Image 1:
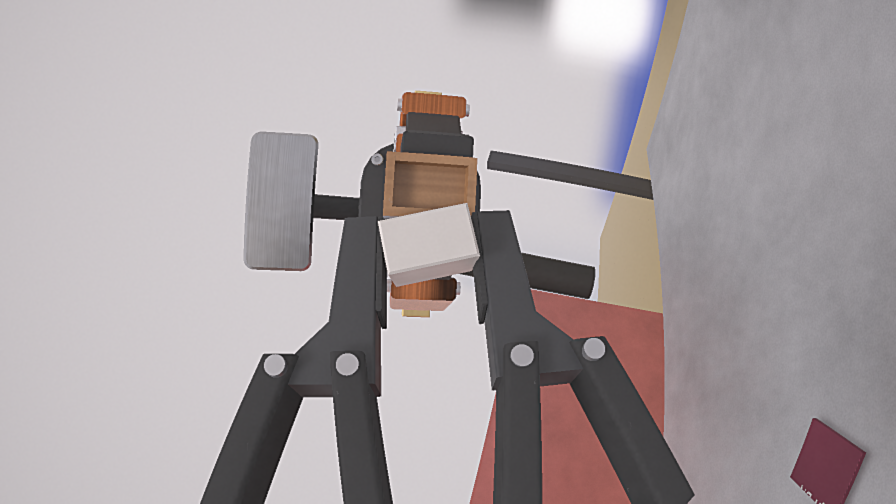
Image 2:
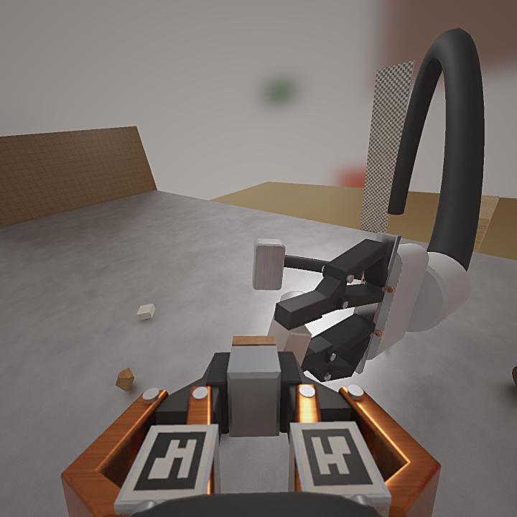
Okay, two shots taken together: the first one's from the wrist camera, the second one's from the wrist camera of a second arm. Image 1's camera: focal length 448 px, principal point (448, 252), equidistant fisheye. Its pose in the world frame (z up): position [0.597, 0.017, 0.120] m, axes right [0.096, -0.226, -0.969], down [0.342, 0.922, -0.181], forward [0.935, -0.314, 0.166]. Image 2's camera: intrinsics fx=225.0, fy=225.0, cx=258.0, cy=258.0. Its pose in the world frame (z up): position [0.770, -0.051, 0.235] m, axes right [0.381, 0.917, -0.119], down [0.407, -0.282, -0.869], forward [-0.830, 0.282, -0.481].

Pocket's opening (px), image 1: (430, 185)
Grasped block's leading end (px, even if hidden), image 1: (429, 256)
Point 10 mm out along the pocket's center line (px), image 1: (434, 181)
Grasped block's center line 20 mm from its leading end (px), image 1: (428, 239)
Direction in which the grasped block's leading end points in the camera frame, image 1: [-0.03, 0.19, 0.98]
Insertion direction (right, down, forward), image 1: [-0.14, -0.03, 0.99]
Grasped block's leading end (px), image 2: (295, 352)
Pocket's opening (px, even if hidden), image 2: (254, 362)
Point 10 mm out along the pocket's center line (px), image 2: (253, 349)
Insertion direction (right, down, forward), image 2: [0.02, 0.19, -0.98]
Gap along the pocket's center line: 6.8 mm
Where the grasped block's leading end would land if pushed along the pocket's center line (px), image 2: (298, 361)
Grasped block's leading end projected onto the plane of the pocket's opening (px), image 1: (426, 255)
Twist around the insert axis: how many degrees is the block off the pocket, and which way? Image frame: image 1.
14°, counterclockwise
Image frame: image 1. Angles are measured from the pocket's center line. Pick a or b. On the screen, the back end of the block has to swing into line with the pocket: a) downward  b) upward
a
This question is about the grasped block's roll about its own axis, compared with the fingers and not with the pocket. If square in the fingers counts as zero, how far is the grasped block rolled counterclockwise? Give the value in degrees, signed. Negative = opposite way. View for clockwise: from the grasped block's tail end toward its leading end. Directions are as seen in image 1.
+9
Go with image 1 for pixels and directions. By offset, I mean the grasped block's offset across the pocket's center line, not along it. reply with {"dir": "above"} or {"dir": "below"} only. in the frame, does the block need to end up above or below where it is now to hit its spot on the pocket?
{"dir": "above"}
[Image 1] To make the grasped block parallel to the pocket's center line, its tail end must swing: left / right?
Right
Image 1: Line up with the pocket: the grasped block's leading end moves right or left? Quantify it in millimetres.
Right, 1.1 mm
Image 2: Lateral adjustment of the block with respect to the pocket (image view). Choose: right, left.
Left
